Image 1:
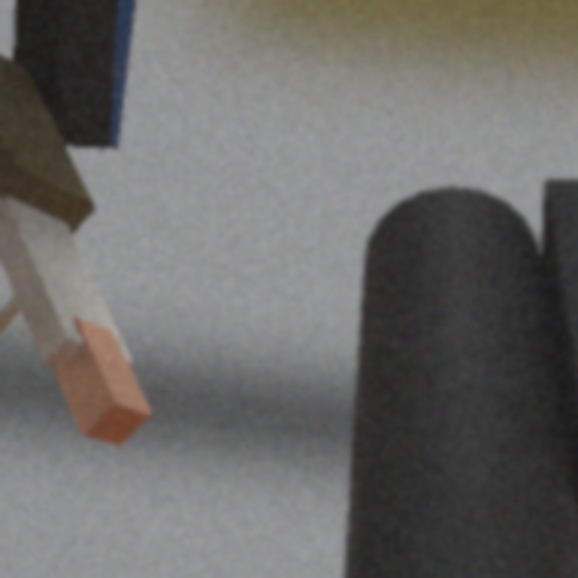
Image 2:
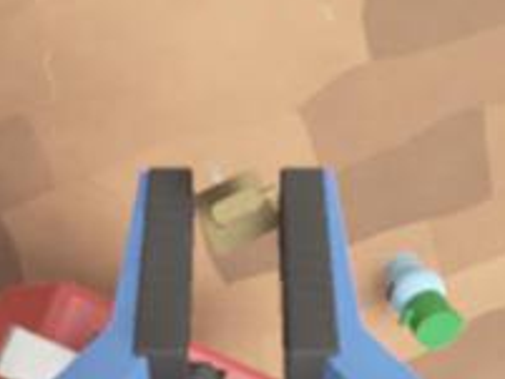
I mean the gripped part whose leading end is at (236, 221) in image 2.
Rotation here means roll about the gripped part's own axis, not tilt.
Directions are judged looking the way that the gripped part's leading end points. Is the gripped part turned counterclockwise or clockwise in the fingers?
Counterclockwise
